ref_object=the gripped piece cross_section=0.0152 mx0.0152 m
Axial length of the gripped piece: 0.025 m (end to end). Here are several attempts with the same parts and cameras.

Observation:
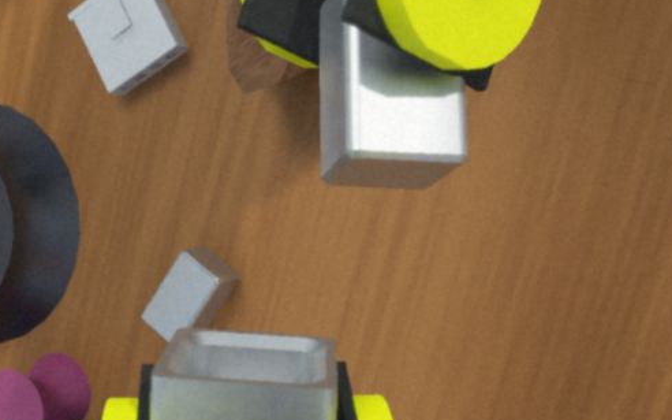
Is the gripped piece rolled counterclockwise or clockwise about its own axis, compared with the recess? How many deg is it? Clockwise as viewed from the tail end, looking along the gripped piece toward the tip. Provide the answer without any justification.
Counterclockwise, 13.4°
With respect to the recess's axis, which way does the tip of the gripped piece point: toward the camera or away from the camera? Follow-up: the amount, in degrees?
Toward, 20.6°
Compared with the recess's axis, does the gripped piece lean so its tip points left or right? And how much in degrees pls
Right, 3.6°
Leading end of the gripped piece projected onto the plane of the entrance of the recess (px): (380, 350)
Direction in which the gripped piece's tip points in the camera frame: [-0.02, 0.98, -0.21]

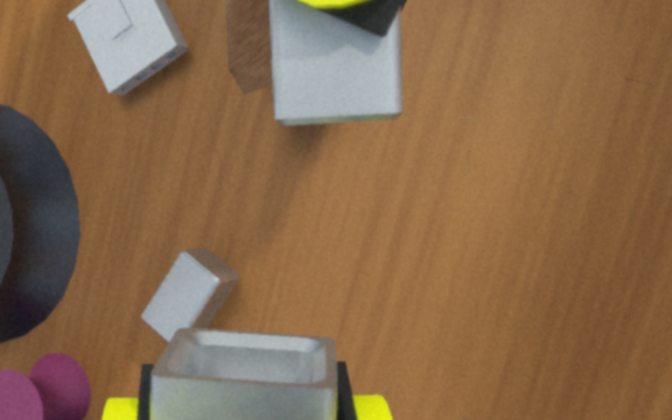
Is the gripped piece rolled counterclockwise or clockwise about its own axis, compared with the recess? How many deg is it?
Clockwise, 0.2°
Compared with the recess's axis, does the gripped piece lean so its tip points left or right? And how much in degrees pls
Right, 5.2°
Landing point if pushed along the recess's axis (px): (325, 348)
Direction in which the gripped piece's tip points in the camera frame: [0.06, 0.99, 0.14]

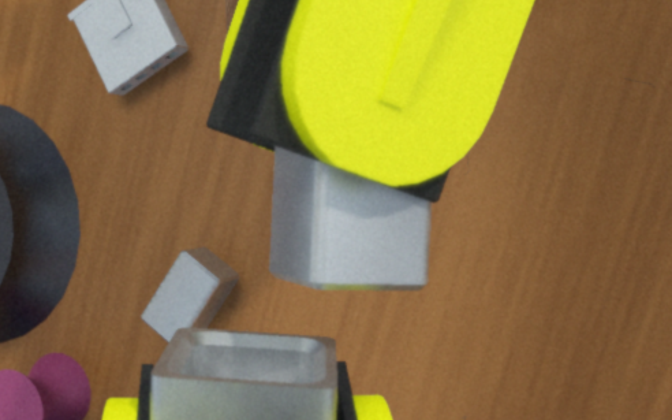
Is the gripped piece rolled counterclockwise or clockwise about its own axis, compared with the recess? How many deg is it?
Counterclockwise, 25.0°
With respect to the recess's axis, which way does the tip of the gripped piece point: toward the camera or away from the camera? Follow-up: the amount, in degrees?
Toward, 6.9°
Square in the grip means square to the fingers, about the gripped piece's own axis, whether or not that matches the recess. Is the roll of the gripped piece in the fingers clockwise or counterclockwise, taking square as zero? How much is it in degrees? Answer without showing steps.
Counterclockwise, 2.1°
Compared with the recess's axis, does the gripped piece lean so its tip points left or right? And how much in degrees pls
0.0°
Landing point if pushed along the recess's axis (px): (340, 360)
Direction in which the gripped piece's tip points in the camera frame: [-0.05, 1.00, 0.03]

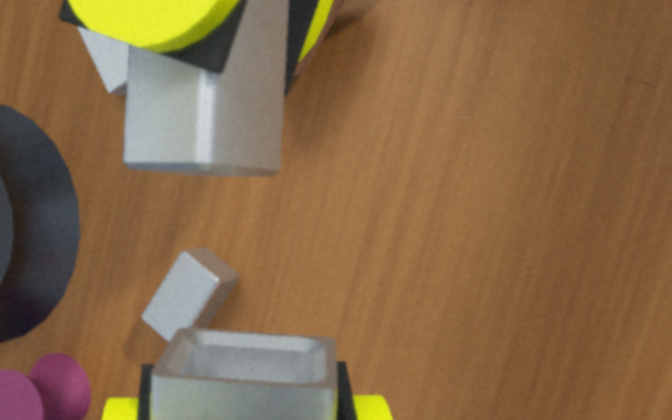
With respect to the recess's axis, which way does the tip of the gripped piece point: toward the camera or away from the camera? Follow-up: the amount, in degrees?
Toward, 8.2°
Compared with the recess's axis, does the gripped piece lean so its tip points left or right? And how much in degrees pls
Left, 0.9°
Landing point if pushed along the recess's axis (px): (195, 341)
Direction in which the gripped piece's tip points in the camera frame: [-0.05, 1.00, 0.01]

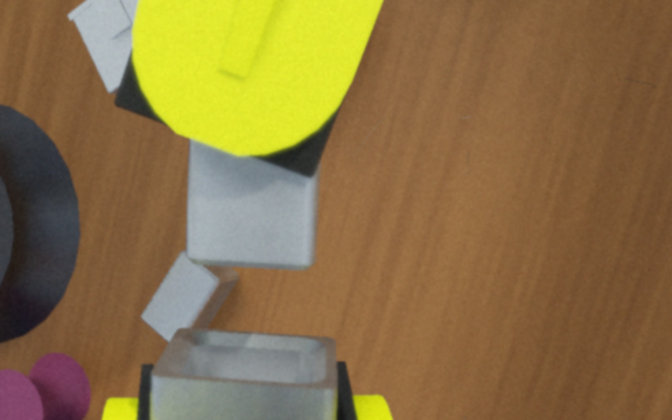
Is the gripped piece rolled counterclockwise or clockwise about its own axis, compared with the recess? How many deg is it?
0.0°
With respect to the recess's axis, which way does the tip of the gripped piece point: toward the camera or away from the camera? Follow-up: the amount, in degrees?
0.0°
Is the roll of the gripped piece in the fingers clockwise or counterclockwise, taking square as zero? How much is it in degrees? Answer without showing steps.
0.0°
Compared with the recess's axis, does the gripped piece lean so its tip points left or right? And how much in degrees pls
0.0°
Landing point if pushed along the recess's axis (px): (249, 355)
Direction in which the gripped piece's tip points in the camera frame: [-0.03, 0.99, 0.15]

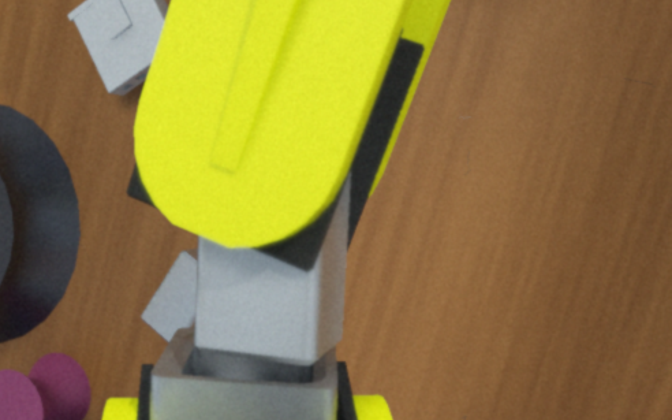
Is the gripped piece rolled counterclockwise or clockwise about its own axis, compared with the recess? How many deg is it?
Clockwise, 14.0°
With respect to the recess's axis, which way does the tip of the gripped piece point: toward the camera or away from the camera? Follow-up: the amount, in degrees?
Toward, 4.3°
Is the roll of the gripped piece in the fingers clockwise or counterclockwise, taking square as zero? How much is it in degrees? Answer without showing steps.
0.0°
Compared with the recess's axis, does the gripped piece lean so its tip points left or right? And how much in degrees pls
Left, 0.2°
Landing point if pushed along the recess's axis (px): (269, 361)
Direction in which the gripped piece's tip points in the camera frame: [-0.04, 1.00, 0.07]

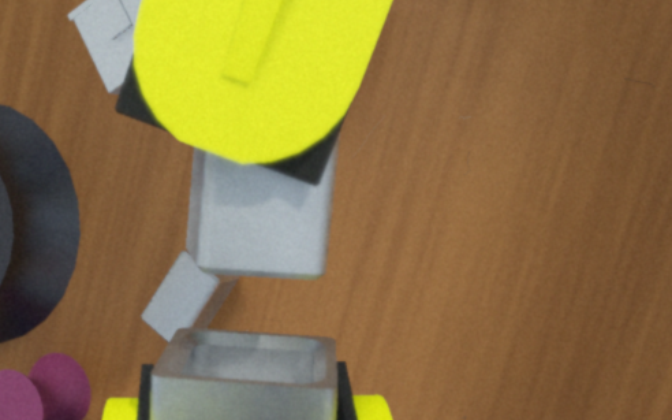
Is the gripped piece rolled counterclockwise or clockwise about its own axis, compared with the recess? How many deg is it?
Counterclockwise, 14.0°
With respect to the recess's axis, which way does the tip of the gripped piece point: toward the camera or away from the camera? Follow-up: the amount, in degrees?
Toward, 1.6°
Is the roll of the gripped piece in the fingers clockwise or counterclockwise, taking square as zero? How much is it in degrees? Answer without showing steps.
Counterclockwise, 13.9°
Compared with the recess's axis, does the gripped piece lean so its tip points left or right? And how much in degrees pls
Left, 2.8°
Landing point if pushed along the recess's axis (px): (248, 359)
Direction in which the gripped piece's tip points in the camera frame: [-0.08, 0.99, 0.12]
